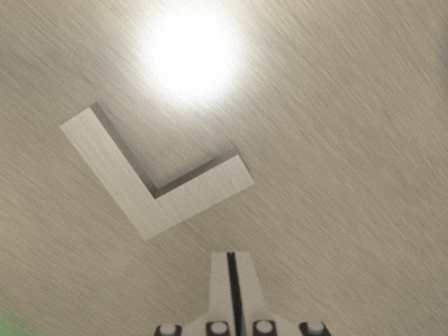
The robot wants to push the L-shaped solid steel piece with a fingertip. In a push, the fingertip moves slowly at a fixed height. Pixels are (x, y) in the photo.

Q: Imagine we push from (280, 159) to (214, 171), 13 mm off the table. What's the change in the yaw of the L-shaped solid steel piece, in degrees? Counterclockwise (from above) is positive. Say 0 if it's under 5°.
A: 0
